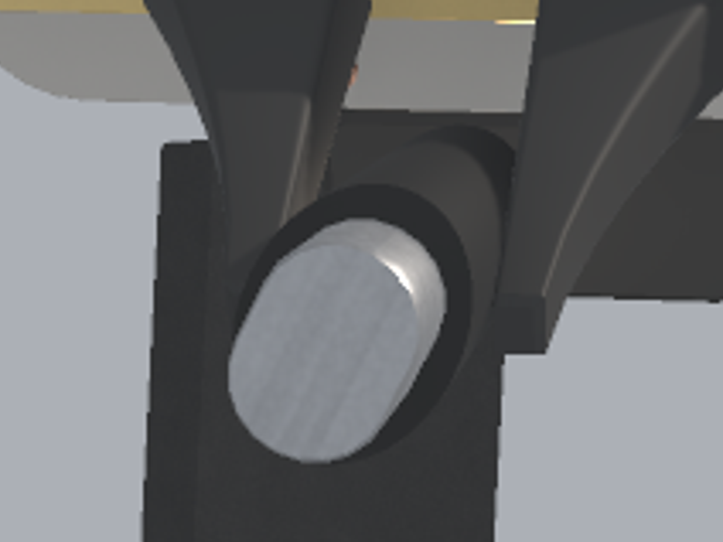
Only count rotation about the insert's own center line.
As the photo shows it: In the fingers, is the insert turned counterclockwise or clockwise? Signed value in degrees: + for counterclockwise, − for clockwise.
-26
